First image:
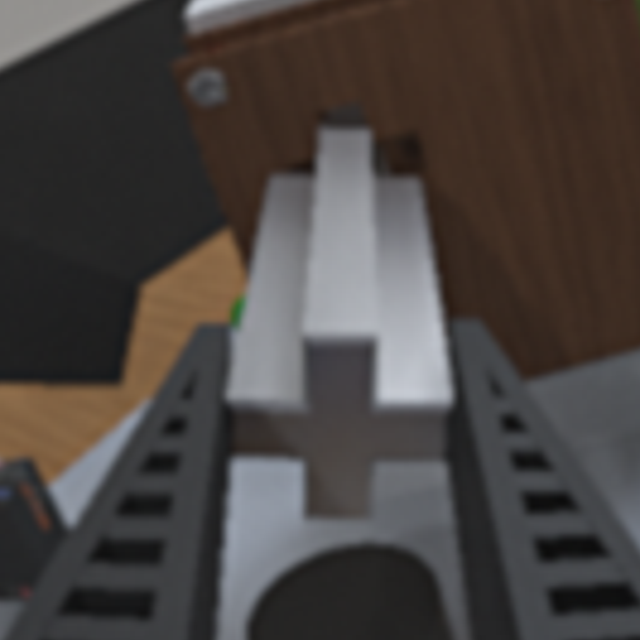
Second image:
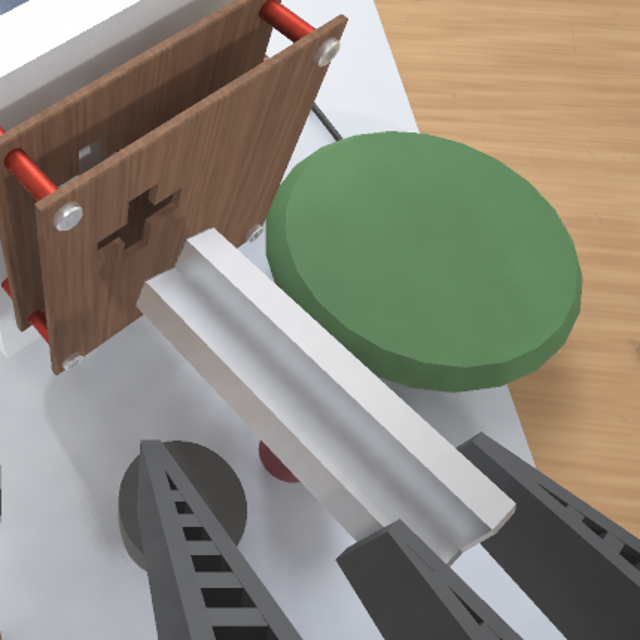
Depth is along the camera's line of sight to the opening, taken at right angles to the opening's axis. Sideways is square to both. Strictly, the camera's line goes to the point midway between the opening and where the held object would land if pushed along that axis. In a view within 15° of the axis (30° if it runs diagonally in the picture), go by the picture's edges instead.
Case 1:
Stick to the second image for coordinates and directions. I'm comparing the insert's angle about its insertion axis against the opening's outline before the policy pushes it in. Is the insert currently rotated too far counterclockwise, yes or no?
No.

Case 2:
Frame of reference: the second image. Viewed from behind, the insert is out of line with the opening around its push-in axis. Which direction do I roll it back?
Counterclockwise

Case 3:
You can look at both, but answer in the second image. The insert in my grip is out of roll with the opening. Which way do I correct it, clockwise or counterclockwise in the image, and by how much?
Counterclockwise, by 16.8°.

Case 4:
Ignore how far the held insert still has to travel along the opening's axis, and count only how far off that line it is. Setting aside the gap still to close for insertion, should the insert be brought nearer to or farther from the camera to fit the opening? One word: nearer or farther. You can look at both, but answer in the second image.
farther

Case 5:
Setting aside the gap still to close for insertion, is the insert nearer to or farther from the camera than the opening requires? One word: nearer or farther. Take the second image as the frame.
nearer

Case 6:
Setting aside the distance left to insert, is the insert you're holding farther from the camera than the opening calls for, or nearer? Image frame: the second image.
Nearer

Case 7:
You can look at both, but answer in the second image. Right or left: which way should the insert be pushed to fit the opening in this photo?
It should be pushed to the right.

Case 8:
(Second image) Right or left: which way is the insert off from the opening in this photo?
It's off to the left.

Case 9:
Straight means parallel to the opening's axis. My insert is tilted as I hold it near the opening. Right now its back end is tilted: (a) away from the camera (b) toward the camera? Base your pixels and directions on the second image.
b

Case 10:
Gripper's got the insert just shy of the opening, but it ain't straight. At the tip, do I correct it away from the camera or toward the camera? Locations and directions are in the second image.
Toward
